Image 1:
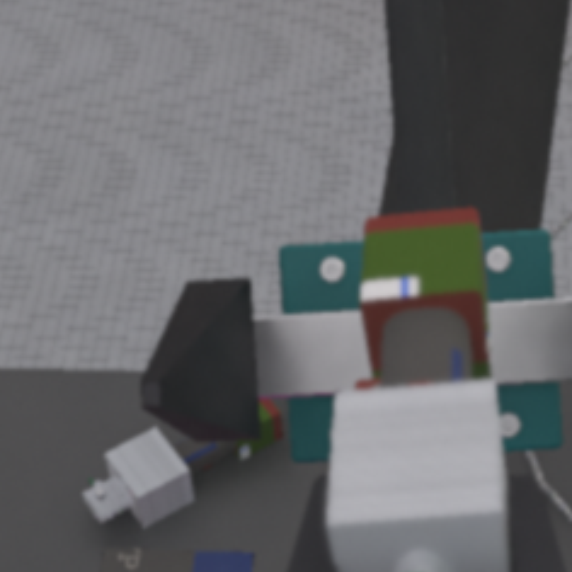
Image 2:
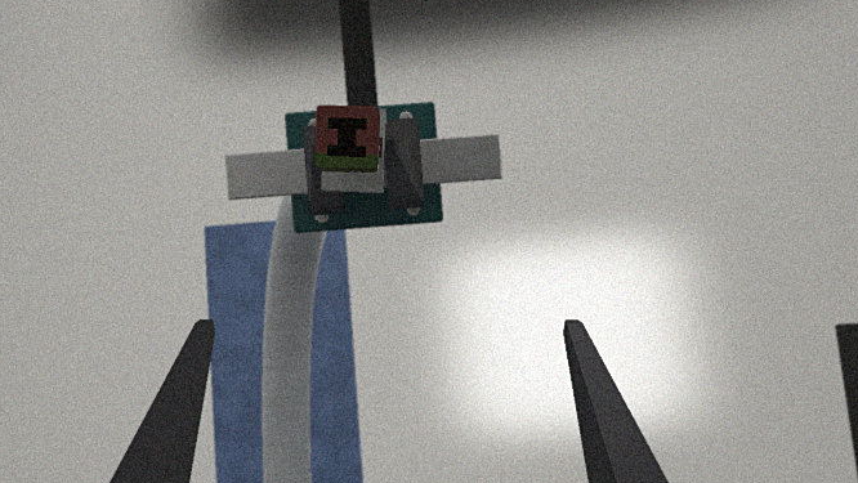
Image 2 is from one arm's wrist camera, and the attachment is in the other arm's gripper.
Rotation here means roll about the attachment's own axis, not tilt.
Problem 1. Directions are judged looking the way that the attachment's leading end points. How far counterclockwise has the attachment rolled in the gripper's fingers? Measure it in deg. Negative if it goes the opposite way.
6.4
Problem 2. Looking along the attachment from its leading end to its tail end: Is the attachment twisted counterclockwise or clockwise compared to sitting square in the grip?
clockwise
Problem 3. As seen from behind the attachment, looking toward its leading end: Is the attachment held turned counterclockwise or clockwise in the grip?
counterclockwise
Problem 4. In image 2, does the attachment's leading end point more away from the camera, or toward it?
toward
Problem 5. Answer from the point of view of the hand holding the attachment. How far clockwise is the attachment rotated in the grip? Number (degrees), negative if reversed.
-6.4
